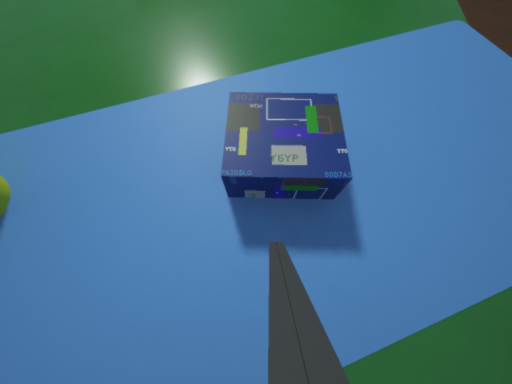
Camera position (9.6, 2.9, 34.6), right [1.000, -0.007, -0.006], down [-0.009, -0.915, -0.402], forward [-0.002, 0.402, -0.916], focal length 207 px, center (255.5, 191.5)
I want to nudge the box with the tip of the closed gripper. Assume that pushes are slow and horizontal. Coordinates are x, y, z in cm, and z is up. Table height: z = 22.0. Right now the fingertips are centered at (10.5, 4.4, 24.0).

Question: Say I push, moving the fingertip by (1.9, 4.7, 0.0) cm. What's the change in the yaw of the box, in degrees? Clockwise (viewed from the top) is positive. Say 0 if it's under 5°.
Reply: -12
